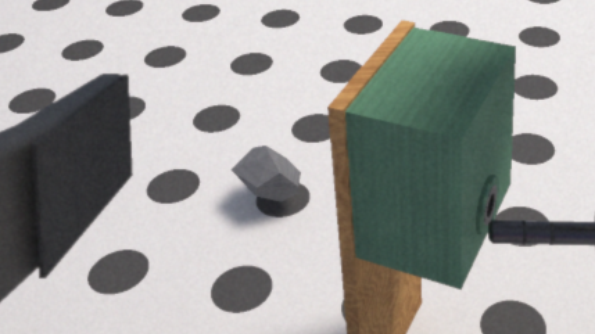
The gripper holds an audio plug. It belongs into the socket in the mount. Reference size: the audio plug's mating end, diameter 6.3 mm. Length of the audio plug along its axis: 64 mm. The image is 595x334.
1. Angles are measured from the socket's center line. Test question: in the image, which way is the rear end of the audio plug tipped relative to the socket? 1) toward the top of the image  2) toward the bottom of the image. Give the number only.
1

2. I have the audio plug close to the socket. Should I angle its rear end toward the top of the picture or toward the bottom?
Bottom

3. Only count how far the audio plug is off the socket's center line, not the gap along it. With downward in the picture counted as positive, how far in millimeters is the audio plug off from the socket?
+7.1 mm

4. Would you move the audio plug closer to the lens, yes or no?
No

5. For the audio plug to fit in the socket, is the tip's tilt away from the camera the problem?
No
